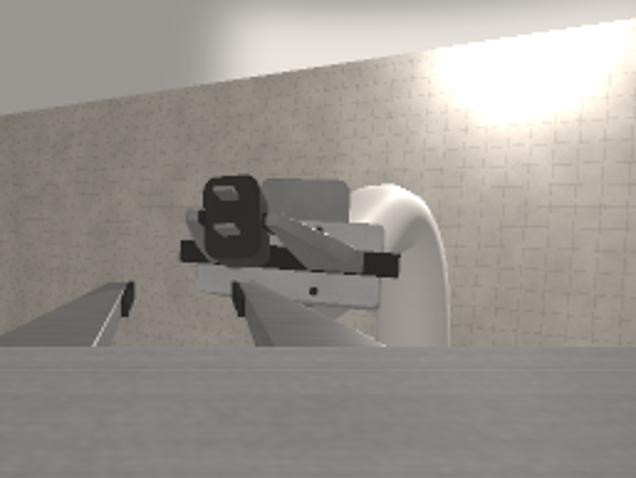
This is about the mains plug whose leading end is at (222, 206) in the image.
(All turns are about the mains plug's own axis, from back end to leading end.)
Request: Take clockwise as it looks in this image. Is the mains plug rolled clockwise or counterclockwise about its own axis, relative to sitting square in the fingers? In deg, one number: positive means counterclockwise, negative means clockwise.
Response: +7.2
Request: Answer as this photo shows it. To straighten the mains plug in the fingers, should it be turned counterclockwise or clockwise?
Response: Clockwise
